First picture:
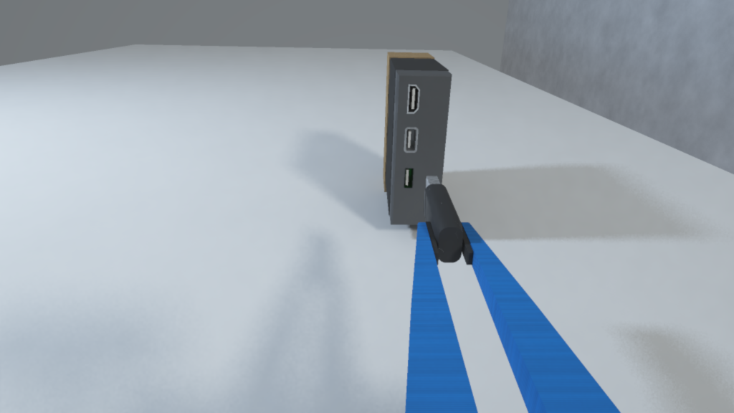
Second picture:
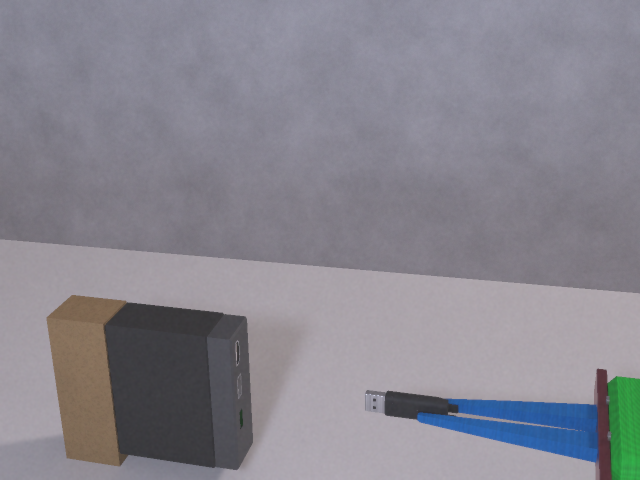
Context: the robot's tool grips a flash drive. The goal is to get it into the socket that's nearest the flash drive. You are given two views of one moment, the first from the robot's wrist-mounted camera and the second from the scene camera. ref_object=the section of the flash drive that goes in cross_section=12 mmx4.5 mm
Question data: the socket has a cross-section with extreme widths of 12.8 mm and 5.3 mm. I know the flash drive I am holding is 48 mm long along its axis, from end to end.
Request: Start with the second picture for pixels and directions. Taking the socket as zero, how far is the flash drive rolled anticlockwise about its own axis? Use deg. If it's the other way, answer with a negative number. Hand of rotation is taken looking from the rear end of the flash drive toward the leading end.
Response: 2
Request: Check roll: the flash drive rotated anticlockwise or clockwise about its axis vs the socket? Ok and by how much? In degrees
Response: Anticlockwise, 2°
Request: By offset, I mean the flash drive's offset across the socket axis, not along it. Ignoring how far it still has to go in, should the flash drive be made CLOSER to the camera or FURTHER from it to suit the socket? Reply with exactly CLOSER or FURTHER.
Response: CLOSER
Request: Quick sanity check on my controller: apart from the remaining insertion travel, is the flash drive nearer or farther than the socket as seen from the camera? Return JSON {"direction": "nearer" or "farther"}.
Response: {"direction": "farther"}
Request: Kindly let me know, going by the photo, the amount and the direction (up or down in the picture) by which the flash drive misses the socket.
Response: Up, 1.3 mm
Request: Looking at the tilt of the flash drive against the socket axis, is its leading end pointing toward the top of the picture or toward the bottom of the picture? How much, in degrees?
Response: 0°
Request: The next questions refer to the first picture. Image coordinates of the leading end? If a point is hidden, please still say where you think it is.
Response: [431, 189]
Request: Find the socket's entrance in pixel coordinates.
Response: [411, 140]
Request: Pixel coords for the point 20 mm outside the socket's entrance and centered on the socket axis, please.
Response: [414, 150]
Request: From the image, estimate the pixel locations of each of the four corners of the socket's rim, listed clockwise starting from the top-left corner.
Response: [407, 129], [416, 129], [414, 150], [405, 150]
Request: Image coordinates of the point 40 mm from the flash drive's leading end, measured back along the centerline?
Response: [446, 234]
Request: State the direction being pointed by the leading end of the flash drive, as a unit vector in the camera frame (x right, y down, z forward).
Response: [0.00, -0.40, 0.92]
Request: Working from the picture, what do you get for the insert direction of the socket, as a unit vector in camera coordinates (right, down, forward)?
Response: [0.00, -0.40, 0.92]
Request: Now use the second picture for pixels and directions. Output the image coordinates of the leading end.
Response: [365, 400]
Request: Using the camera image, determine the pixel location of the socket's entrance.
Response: [239, 386]
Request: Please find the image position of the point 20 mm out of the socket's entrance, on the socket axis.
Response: [271, 390]
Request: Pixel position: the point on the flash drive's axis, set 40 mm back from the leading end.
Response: [434, 409]
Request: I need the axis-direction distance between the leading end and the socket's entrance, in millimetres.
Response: 77.4 mm
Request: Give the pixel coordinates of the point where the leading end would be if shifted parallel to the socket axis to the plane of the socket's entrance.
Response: [240, 384]
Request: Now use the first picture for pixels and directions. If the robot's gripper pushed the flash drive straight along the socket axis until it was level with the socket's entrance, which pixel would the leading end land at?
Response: [414, 139]
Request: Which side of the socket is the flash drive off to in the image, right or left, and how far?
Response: Right, 1.7 mm
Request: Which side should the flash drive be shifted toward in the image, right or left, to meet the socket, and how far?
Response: Left, 1.7 mm
